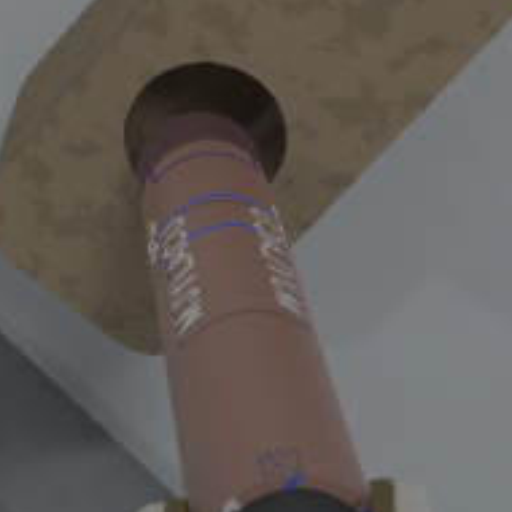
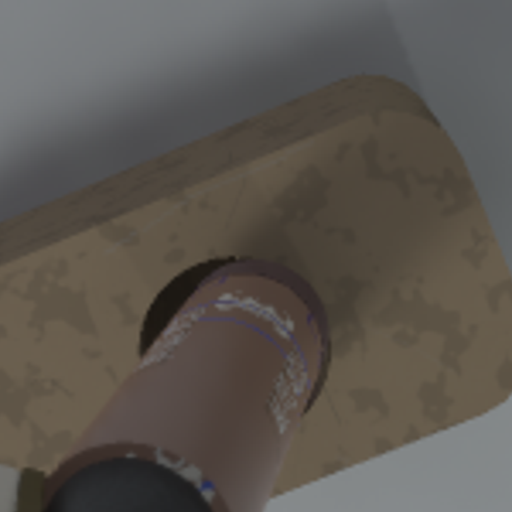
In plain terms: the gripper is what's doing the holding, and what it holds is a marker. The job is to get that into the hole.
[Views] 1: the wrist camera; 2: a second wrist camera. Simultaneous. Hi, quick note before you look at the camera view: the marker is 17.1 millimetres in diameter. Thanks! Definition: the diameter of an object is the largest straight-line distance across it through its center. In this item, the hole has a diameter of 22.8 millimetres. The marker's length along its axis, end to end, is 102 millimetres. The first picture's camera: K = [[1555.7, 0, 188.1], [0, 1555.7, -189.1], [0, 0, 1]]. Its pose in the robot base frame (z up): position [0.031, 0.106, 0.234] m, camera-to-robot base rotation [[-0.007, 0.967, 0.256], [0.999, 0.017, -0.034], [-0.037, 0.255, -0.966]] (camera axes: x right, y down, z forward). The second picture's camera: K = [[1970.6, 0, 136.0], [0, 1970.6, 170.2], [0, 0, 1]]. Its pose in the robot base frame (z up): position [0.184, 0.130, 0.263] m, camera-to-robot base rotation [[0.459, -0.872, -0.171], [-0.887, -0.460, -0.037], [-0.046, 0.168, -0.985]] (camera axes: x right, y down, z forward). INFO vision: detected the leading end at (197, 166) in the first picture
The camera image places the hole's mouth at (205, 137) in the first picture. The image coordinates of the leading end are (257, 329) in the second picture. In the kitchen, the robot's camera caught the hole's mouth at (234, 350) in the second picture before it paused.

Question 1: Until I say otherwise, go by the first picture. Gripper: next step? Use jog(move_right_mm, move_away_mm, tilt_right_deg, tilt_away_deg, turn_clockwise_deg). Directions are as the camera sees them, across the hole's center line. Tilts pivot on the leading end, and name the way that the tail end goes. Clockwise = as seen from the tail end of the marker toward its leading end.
jog(0.8, -3.8, -8, 2, 0)
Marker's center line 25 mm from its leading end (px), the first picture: (219, 255)
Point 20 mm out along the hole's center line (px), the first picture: (201, 209)
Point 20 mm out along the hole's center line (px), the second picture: (235, 398)
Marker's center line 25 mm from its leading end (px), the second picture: (227, 380)
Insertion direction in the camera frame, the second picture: [0.05, -0.17, 0.98]
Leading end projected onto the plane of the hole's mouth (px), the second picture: (257, 326)
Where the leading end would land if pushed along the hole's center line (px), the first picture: (198, 162)
